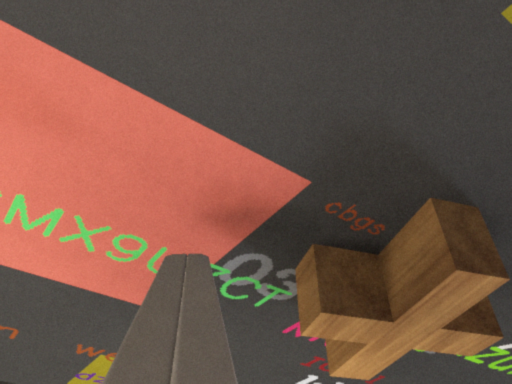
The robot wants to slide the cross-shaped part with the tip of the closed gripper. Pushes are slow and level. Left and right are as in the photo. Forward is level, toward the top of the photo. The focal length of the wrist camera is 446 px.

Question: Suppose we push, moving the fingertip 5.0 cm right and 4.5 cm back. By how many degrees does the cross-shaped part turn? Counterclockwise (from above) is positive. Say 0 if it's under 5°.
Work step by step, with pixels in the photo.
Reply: The push goes from [188, 257] to [344, 327].
In the photo, it goes mostly right.
The center of mass is at [395, 301]. Projected to the push's height, it's at [400, 324].
The push's line passes below the center of mass.
Pushing right, below the center of mass, turns it counterclockwise.
Answer: 16

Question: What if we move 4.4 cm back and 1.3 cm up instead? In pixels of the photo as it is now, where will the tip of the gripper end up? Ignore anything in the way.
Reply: [199, 365]

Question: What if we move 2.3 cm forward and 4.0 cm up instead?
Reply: [153, 375]

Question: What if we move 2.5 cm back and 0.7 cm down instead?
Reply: [198, 280]

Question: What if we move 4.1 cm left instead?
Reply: [37, 258]

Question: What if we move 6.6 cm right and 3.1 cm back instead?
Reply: [399, 307]
